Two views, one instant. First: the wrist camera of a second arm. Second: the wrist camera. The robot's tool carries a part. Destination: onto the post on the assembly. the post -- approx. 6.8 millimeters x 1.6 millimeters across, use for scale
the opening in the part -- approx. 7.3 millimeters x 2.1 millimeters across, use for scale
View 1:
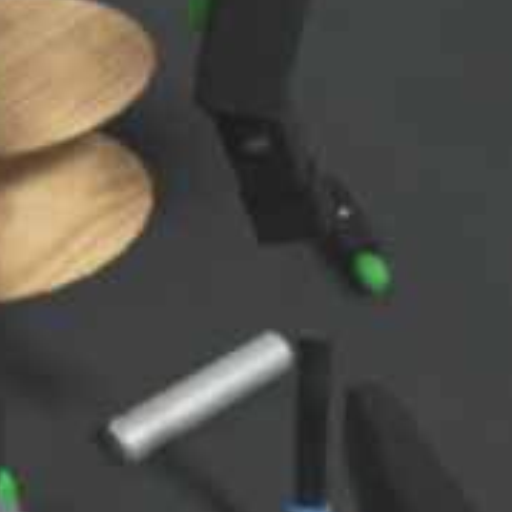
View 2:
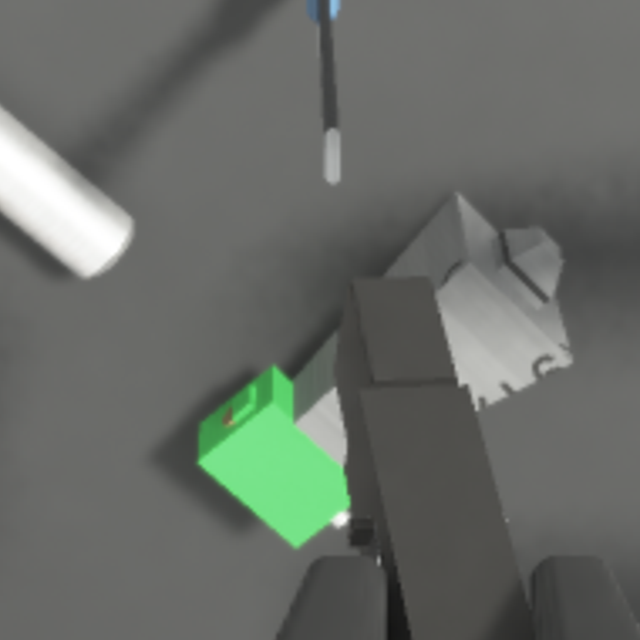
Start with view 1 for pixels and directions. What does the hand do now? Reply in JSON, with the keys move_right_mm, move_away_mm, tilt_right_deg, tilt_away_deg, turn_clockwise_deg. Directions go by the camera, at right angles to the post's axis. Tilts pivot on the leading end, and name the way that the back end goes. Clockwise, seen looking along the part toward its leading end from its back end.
{"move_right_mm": 3.9, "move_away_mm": 3.9, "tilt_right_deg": 15, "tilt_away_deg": 7, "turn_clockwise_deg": -6}
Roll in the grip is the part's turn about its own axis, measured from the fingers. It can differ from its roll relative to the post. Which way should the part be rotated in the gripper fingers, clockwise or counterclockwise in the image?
Counterclockwise
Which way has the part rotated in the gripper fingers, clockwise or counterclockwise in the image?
Clockwise
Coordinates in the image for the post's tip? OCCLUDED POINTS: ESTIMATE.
[314, 335]
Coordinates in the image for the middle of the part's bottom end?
[296, 228]
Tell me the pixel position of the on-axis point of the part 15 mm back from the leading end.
[274, 167]
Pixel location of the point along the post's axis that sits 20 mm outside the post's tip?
[316, 255]
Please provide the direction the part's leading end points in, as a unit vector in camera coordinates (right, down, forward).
[0.32, 0.79, 0.53]
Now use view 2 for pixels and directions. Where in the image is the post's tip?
[332, 156]
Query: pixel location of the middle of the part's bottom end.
[381, 324]
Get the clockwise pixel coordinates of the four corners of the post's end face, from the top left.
[325, 129], [339, 128], [339, 182], [325, 183]
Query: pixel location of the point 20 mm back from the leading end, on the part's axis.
[418, 487]
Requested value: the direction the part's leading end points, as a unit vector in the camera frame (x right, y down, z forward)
[-0.19, -0.61, 0.77]
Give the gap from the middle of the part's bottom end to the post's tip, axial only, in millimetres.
29.1 mm
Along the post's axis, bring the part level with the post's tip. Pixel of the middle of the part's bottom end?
[367, 186]
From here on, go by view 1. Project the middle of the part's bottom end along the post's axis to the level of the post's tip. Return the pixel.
[294, 347]
